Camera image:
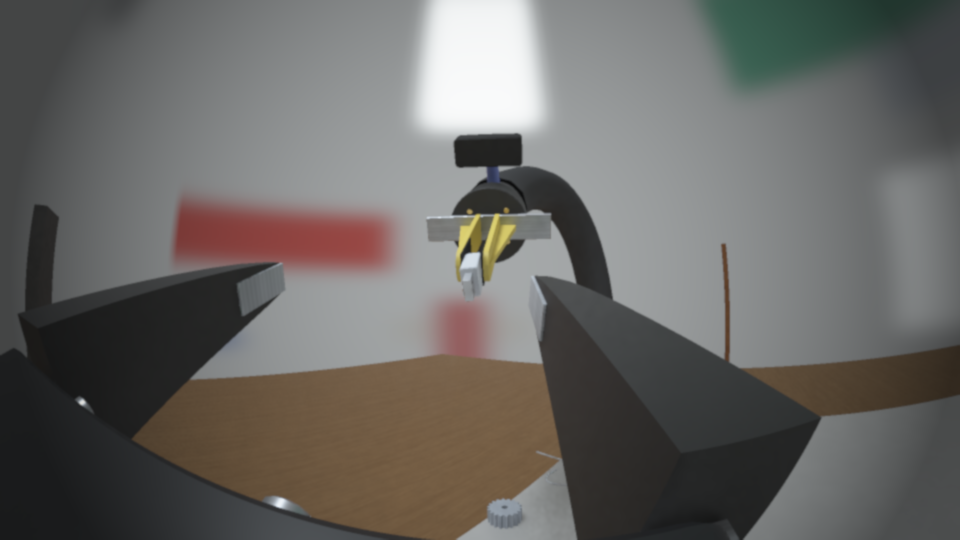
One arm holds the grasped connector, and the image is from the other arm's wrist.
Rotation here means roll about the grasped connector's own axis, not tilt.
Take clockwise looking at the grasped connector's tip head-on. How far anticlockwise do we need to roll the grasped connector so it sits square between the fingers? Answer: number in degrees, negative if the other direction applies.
-4
